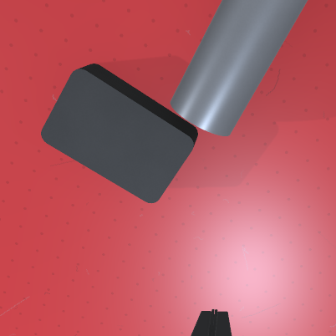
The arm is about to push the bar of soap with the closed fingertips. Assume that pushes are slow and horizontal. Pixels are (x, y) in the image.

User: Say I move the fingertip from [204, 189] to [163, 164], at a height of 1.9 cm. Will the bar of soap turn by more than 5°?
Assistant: No
